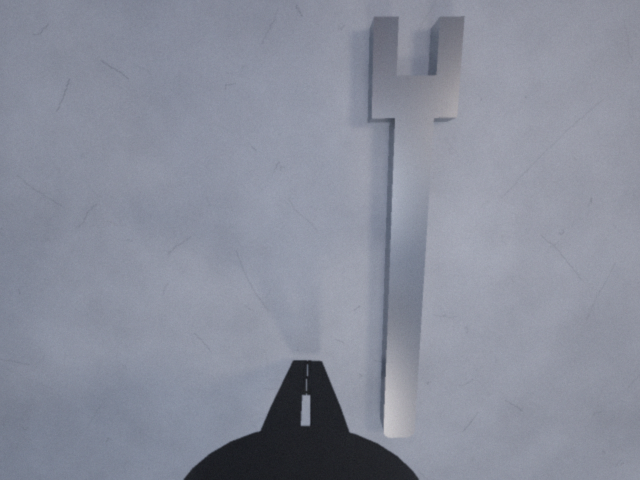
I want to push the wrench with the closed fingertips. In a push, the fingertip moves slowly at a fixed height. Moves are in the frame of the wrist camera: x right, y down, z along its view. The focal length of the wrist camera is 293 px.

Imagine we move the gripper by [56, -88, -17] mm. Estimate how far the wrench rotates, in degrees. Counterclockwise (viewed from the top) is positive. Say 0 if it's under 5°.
0
